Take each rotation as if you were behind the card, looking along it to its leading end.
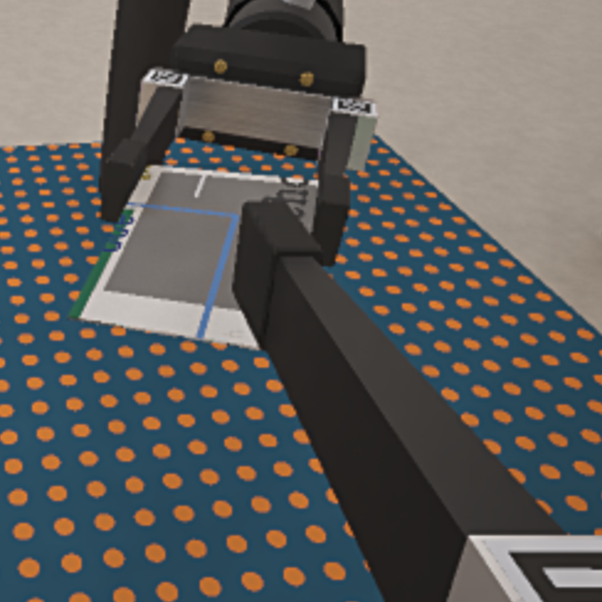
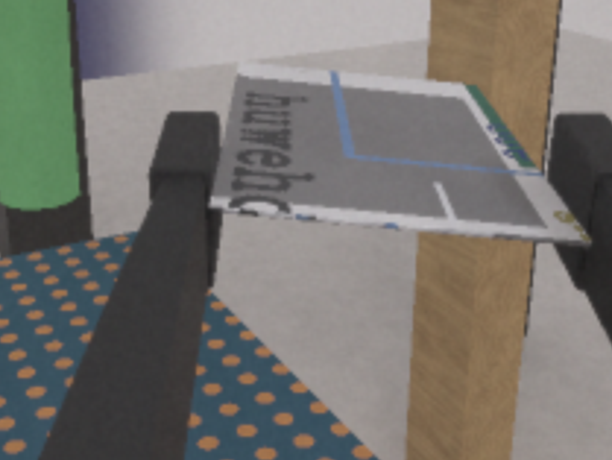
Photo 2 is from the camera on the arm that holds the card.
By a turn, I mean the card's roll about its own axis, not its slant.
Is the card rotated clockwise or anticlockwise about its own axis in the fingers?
Clockwise

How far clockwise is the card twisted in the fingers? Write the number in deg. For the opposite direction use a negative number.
6
